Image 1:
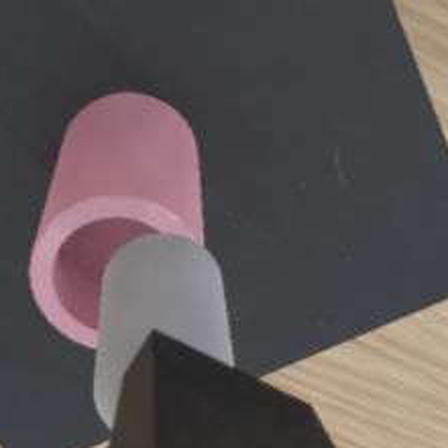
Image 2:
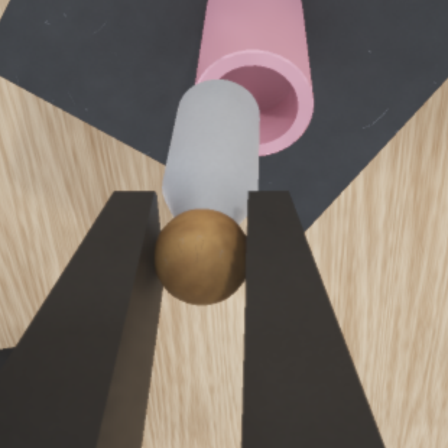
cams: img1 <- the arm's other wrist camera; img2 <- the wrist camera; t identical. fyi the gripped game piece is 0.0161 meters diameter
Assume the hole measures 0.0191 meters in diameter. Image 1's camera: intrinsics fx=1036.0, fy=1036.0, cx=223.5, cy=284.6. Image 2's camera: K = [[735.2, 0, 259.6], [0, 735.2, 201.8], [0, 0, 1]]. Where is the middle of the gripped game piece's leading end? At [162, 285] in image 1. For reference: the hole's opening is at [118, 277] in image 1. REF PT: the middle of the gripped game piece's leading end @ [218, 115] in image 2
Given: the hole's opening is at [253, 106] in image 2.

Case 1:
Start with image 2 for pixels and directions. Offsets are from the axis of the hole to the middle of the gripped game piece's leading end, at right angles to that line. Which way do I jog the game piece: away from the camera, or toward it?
away
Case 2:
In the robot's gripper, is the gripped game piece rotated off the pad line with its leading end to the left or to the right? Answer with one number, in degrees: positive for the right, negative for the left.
1
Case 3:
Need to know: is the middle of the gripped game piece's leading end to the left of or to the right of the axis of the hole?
Left
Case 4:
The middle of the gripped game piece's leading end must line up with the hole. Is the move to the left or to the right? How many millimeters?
Right, 6.9 mm
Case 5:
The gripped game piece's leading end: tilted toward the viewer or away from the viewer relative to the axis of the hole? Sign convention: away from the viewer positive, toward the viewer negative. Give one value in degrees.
1
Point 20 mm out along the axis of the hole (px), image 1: [110, 348]
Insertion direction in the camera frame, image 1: [-0.05, -0.46, 0.89]
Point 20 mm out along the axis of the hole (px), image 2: [252, 158]
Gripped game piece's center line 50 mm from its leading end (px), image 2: [198, 287]
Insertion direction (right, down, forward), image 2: [0.00, -0.60, 0.80]
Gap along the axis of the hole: 10.2 mm
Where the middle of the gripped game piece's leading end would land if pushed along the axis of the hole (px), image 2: [221, 90]
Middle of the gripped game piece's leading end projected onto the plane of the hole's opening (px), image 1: [163, 253]
